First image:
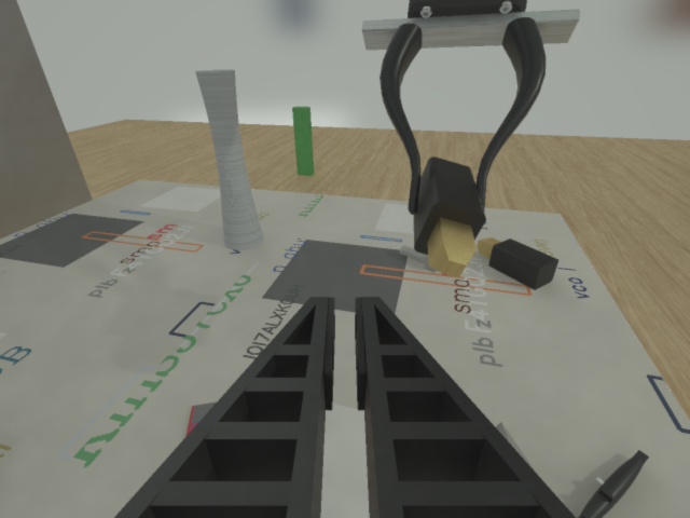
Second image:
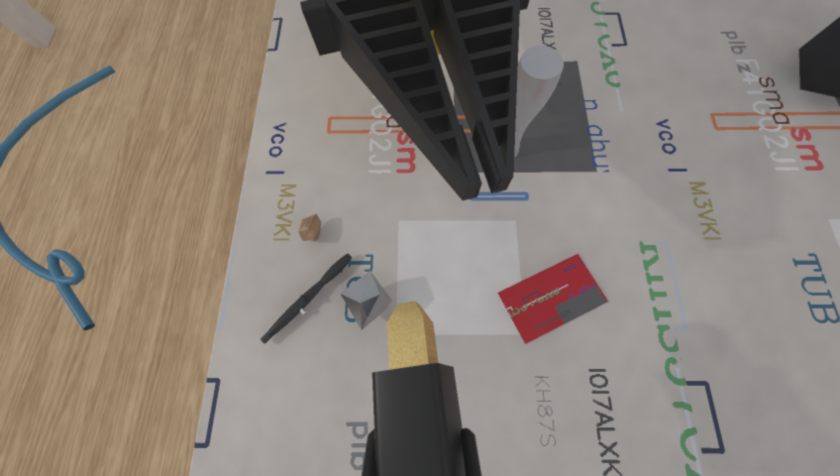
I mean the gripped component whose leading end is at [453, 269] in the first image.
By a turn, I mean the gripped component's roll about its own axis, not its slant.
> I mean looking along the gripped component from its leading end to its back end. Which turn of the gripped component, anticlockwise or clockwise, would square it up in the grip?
anticlockwise
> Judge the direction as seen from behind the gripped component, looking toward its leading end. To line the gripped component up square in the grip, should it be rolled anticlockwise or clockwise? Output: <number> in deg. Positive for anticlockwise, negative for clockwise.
-17.5
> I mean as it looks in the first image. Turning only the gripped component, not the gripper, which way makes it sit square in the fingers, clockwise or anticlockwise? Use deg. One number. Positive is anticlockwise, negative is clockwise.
17.5
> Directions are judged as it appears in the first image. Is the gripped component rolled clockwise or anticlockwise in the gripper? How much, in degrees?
clockwise, 17.5 degrees
